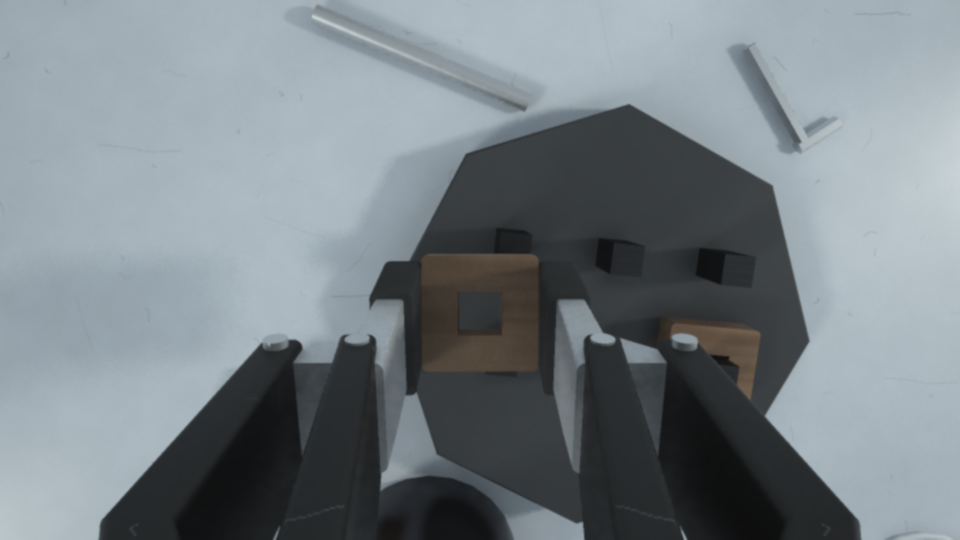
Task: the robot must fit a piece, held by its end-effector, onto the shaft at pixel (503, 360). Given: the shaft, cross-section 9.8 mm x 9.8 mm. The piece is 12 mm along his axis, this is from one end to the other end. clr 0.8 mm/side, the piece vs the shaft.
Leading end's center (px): (479, 308)
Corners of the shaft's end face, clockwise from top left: (489, 344), (520, 346), (516, 377), (485, 374)
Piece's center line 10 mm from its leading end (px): (480, 312)
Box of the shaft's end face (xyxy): [485, 344, 520, 377]
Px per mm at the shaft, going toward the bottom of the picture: 3.1
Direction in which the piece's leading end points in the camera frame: [0.00, -0.05, 1.00]
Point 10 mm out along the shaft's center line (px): (505, 369)
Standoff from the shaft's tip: 2.17 cm
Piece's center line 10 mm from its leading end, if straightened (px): (481, 315)
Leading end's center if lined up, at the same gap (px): (508, 380)
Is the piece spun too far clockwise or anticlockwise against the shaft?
anticlockwise
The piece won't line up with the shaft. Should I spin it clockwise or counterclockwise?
Spin it 6° clockwise.
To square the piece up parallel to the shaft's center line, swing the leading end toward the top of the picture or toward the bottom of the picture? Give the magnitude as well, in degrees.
Up, 4°
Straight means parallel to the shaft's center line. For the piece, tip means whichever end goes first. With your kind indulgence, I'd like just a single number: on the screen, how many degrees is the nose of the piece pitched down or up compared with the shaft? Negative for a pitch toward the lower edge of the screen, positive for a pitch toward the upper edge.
-4°
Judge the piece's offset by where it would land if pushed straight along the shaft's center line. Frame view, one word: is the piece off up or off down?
up
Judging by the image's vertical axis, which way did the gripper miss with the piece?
Up
